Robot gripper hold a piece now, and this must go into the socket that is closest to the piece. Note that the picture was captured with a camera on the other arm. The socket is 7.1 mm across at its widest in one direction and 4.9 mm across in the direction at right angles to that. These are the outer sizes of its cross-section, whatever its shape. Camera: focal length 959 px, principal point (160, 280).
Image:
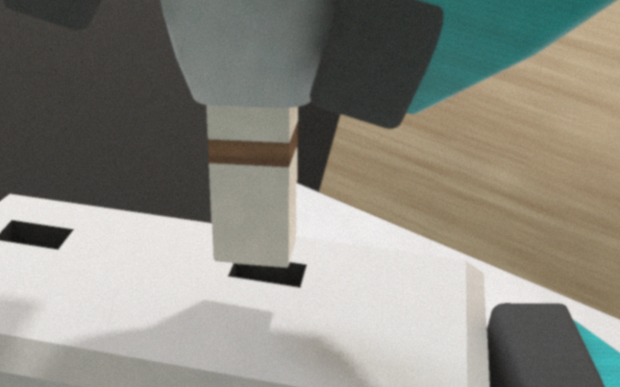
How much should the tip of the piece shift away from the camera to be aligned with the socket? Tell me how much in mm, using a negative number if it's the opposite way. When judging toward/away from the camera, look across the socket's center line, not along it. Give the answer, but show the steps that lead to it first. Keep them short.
Leading end at (255, 252), socket at (267, 270)
Gap along the axis ≈ 5.7 mm
Pushed straight in, it lands at (250, 307)
Its miss has a component of 38.1 px toward the camera
Scale that way ≈ 5.29 px/mm
Offset = 38.1 / 5.29 = 7.2 mm
Answer: 7.2
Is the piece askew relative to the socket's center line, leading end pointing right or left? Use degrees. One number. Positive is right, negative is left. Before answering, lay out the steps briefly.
Leading end at (255, 252)
20 mm back along its center line: (251, 31)
If it were straight, that would be at (275, 28)
The difference has a component of 23.0 px left
At about 12.81 px/mm, that's 23.0 / 12.81 = 1.8 mm
Its rear end leans asin(1.8 / 20) = 5° that way, so its leading end points right
Answer: 5
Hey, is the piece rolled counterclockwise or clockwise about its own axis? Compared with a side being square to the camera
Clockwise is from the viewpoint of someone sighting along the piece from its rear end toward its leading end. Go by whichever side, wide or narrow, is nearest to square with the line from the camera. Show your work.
Across its leading end, its midline runs from (218, 249) to (292, 255)
Square to the camera, that would run from (217, 253) to (292, 251)
So it's rolled about 11° clockwise
Answer: Clockwise
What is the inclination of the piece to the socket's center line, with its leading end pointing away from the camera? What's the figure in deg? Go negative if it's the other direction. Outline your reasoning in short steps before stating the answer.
If it were straight, the piece would be seen about 62° from end-on
It's seen about 60° from end-on
Its rear end leans 62 - 60 = 2° toward the camera, so its leading end points away from the camera
Answer: 2
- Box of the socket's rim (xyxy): [227, 253, 307, 288]
